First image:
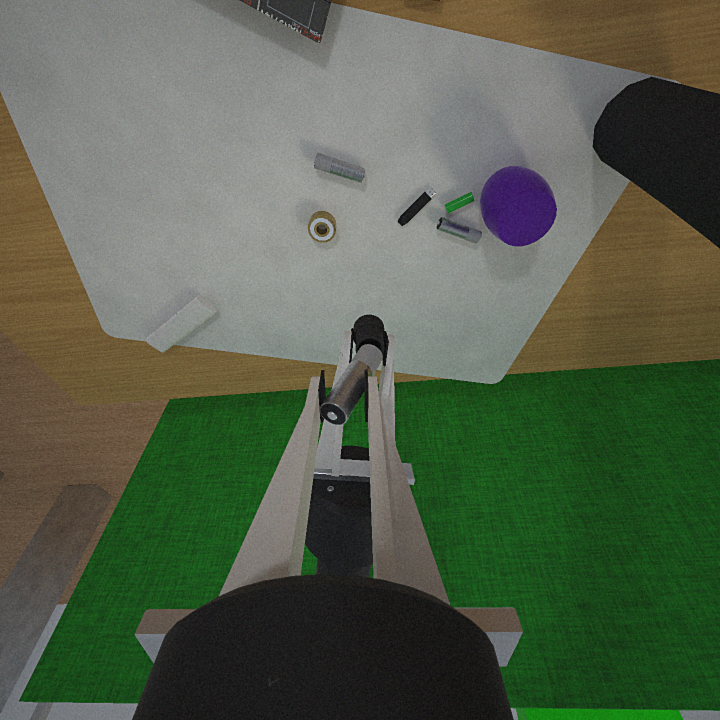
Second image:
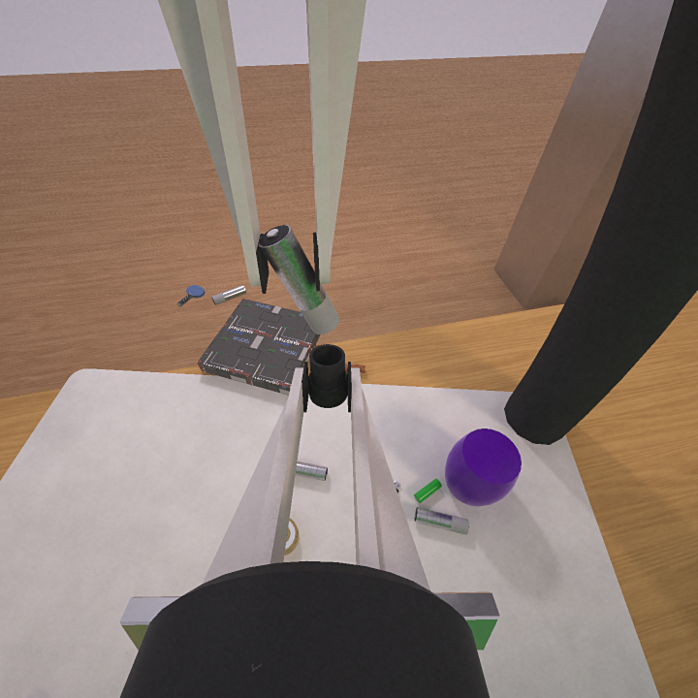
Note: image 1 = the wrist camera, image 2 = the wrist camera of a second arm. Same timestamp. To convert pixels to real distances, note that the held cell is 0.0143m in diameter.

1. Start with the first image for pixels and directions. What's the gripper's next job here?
Swing the held cell's tail end 23° to the right and 4° nearer to the camera, pivoting on its tip. Move the held cell 6 mm further from the camera. Then guide it straight in.
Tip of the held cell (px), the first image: (371, 354)
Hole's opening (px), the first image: (369, 349)
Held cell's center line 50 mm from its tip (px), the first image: (332, 414)
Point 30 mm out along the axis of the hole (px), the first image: (371, 377)
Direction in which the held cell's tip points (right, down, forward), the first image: [0.38, -0.57, 0.73]
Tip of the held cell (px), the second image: (326, 324)
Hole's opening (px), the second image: (327, 355)
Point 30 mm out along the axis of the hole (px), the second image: (325, 303)
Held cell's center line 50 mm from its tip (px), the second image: (273, 235)
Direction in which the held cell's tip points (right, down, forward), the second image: [0.36, 0.63, 0.69]
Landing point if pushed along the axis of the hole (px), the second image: (326, 348)
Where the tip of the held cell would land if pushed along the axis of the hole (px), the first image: (370, 341)
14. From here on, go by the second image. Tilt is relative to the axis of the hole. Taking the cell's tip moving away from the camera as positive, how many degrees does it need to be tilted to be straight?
-7°
